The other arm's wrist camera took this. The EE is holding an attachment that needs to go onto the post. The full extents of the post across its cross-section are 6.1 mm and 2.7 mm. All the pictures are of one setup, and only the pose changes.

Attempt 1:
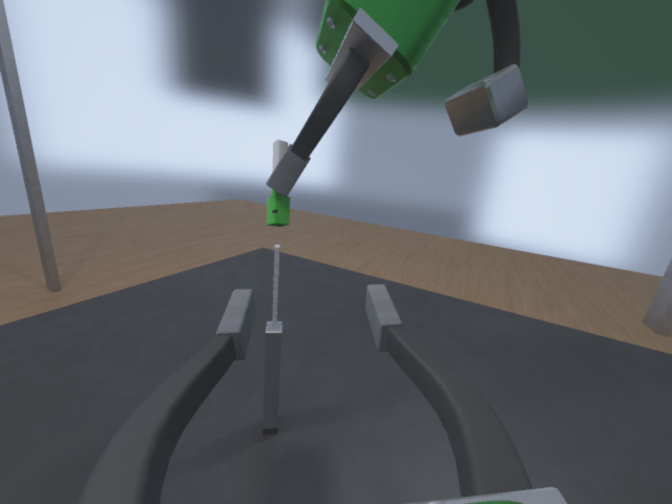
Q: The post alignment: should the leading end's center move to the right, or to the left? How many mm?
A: right, 0.2 mm
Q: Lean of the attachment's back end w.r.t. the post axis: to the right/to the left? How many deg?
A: 0 degrees
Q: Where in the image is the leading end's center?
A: (277, 225)
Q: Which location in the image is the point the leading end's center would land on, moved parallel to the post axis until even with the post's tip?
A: (277, 243)
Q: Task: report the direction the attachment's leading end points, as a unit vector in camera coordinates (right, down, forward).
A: [-0.03, 1.00, -0.03]

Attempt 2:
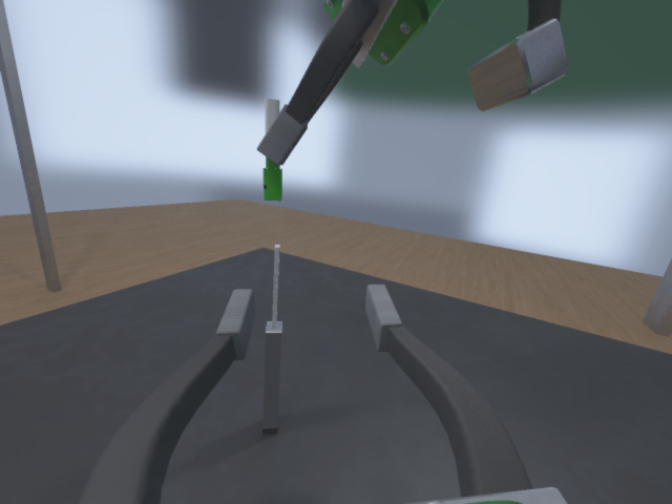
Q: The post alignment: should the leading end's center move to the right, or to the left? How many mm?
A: right, 3.1 mm
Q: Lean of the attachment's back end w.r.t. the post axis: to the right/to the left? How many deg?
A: left, 2 degrees
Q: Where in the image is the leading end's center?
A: (273, 199)
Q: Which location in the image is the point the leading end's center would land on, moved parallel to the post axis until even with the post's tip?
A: (271, 245)
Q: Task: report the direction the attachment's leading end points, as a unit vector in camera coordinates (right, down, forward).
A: [-0.06, 0.95, 0.30]

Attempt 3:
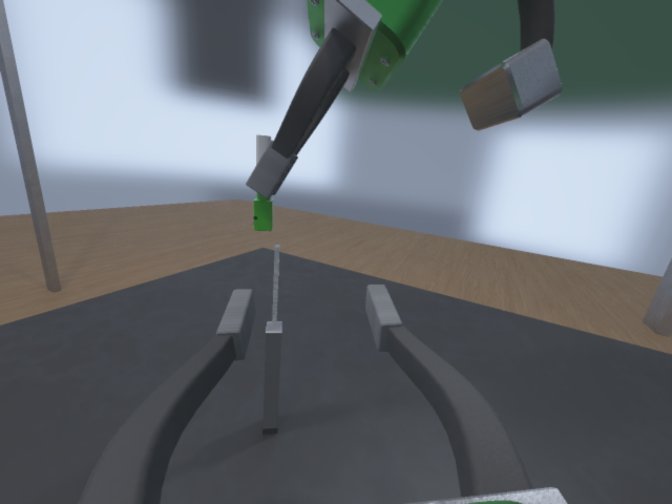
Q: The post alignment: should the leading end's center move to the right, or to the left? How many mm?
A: right, 7.7 mm
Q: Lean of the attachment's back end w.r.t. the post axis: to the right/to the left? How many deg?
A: left, 1 degree
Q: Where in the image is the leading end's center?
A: (264, 228)
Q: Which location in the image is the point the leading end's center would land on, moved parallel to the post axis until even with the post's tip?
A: (263, 245)
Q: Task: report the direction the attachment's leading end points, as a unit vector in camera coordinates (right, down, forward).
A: [-0.08, 0.95, 0.30]

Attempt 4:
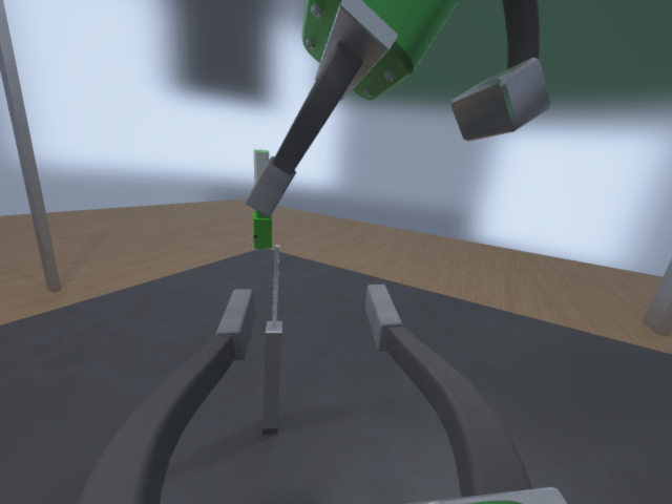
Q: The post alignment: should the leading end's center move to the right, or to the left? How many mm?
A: right, 8.1 mm
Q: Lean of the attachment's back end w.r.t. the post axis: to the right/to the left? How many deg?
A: left, 2 degrees
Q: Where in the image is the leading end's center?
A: (262, 243)
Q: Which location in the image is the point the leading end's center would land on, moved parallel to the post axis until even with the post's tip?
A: (262, 248)
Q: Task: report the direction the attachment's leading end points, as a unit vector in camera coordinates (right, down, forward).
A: [-0.10, 0.90, 0.43]

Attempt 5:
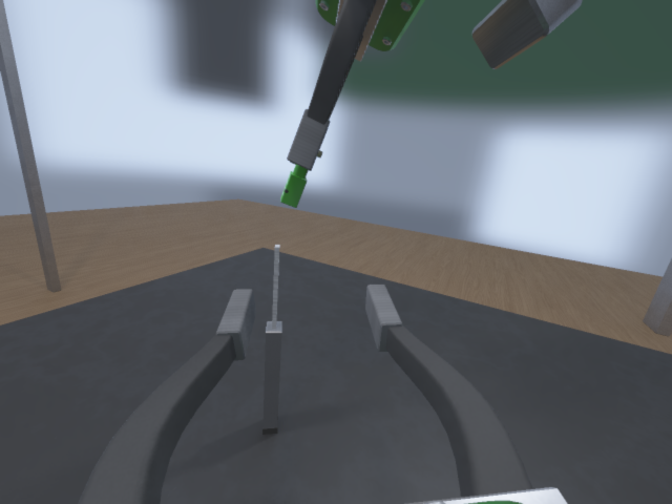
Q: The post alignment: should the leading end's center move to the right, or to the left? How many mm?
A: left, 5.3 mm
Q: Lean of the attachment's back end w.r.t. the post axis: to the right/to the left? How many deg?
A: right, 17 degrees
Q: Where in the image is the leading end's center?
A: (288, 202)
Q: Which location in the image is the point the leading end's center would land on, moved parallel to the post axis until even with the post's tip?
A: (286, 244)
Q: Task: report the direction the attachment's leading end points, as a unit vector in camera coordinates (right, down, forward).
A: [-0.40, 0.86, 0.31]

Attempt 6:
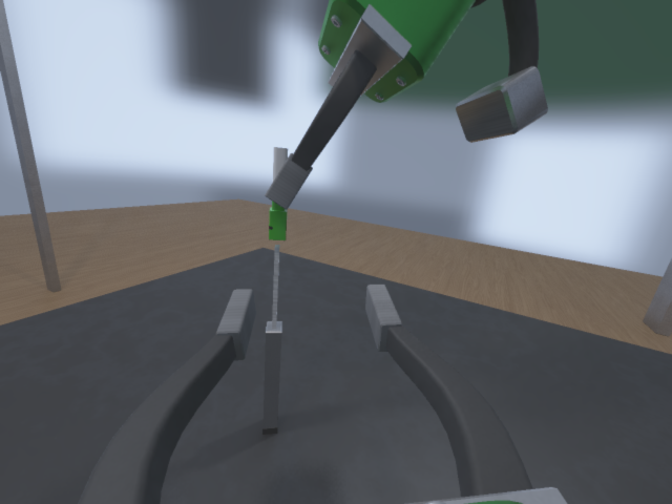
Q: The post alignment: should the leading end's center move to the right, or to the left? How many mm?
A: 0.0 mm
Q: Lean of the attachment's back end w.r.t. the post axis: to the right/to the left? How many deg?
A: 0 degrees
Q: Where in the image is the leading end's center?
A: (277, 237)
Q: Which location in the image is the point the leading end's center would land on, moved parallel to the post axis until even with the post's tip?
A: (277, 245)
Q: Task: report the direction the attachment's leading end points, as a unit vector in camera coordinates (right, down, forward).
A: [-0.10, 0.95, 0.29]

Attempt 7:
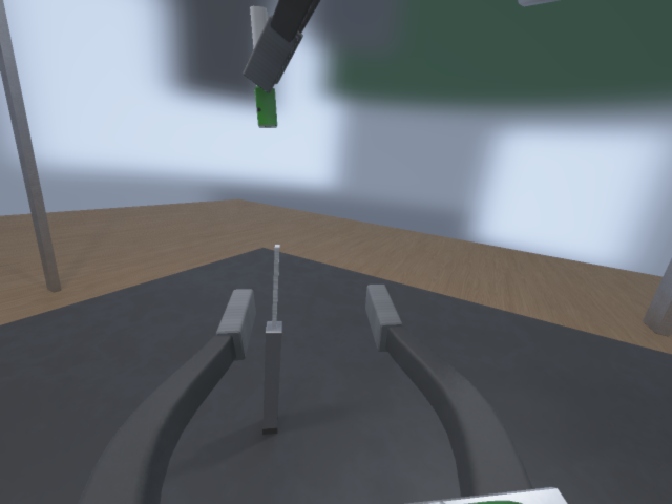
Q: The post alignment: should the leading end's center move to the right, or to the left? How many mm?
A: right, 6.9 mm
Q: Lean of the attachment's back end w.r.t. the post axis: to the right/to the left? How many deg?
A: left, 6 degrees
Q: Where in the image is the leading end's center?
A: (268, 127)
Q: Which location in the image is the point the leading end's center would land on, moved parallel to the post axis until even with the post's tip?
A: (265, 245)
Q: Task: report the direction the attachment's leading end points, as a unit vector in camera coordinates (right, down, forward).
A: [0.01, 0.95, 0.31]

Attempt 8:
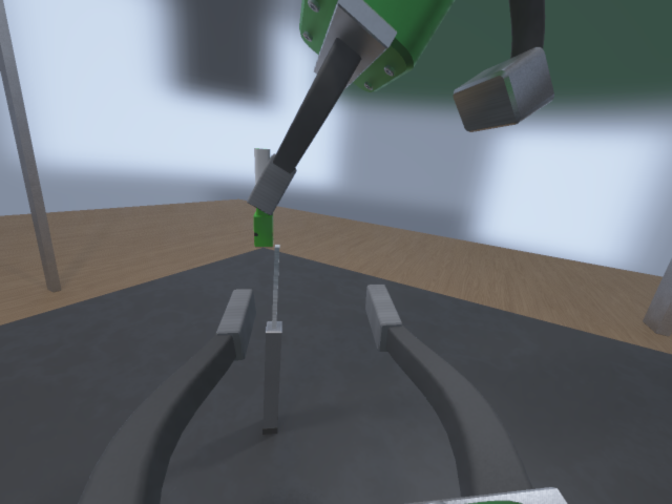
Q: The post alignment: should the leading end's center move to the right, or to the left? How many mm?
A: right, 7.1 mm
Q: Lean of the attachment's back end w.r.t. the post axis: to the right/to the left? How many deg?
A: left, 2 degrees
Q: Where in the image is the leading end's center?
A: (264, 243)
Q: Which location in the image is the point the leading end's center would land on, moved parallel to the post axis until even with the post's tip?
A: (264, 249)
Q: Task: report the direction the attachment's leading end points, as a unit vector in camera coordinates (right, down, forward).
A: [-0.07, 0.94, 0.35]
